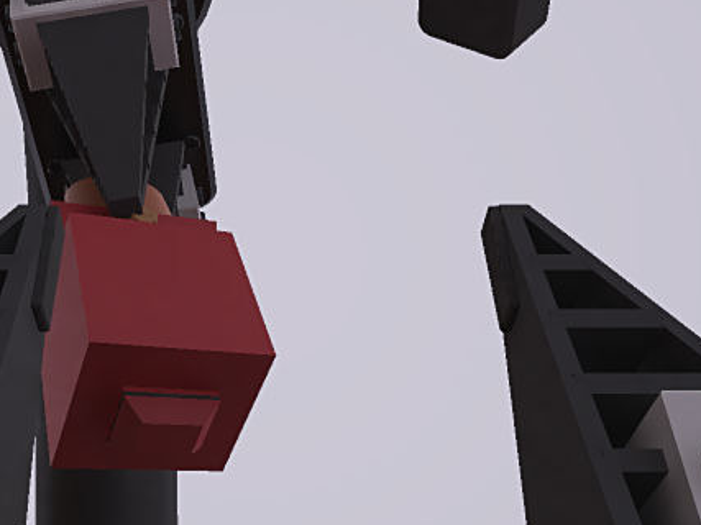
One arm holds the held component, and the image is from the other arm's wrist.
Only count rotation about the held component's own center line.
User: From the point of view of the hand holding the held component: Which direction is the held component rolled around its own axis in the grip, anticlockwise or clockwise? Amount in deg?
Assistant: anticlockwise, 24°
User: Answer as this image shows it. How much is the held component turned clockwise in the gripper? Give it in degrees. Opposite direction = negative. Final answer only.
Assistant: 24
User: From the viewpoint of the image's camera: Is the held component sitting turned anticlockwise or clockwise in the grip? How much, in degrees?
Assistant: clockwise, 24°
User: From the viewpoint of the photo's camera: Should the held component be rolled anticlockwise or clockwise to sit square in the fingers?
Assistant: anticlockwise
